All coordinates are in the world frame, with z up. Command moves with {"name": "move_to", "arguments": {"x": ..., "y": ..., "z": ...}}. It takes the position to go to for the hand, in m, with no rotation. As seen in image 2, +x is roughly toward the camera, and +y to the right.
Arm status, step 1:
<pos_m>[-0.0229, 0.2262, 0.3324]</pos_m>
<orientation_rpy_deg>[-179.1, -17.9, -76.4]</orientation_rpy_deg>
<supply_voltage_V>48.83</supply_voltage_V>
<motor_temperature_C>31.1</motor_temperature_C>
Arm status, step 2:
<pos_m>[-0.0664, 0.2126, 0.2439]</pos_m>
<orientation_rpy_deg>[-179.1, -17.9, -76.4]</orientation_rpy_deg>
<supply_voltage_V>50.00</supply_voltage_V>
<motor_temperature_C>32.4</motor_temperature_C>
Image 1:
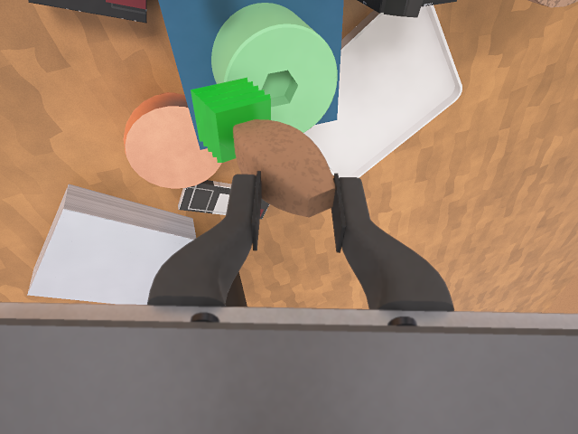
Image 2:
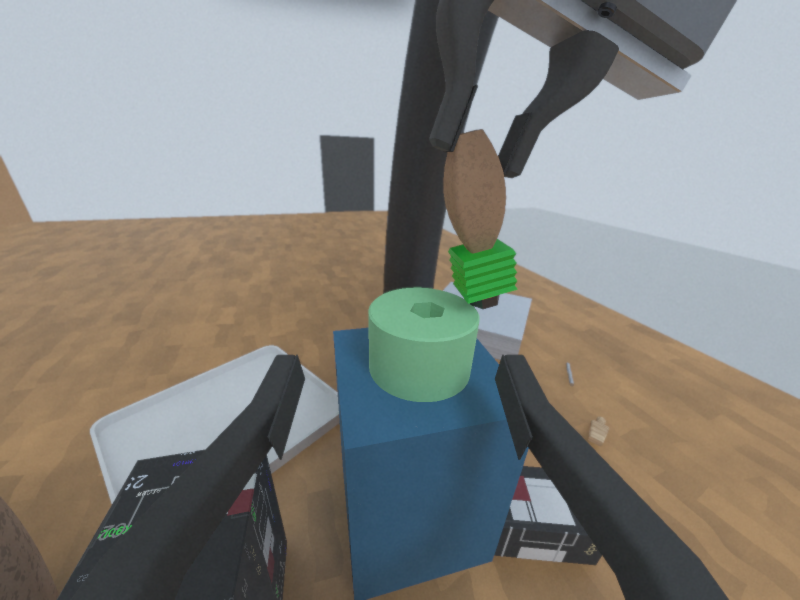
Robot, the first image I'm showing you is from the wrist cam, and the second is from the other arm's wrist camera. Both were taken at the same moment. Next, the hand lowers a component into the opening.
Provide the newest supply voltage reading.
50.00 V
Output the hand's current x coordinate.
-0.0664 m
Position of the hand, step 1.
[-0.0229, 0.2262, 0.3324]
